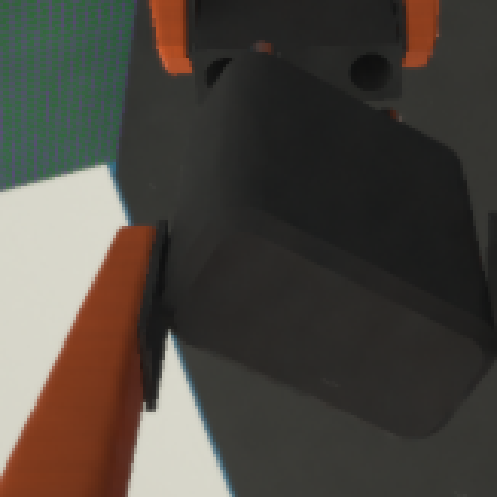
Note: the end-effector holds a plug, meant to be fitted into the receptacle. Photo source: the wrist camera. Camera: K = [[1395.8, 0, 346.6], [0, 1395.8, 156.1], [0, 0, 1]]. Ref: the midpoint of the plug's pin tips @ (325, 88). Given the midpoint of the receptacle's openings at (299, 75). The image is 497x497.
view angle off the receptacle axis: 28.0 deg
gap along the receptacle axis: 1 mm
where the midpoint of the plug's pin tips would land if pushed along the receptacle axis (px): (325, 85)
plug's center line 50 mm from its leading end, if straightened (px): (344, 323)
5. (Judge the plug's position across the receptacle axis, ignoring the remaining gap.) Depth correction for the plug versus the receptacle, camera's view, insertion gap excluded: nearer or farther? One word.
nearer
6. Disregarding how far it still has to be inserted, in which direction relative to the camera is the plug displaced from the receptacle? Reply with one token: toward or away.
away
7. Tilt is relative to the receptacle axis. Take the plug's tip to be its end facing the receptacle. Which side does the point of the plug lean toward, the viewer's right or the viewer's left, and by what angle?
The viewer's right, 1.6°
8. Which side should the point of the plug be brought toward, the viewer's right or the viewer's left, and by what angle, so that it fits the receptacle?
The viewer's left, 1.6°
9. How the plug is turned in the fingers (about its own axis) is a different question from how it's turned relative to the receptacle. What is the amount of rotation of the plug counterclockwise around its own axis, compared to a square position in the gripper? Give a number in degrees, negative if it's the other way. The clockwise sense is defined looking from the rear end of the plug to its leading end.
-31.5
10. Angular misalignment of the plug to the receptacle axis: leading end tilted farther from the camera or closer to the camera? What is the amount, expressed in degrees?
farther, 3.3 deg
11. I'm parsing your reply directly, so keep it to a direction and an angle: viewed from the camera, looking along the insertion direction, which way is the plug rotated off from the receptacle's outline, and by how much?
clockwise 31.4°
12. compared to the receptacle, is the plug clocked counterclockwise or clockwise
clockwise
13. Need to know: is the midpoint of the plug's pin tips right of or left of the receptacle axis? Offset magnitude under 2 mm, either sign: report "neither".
right
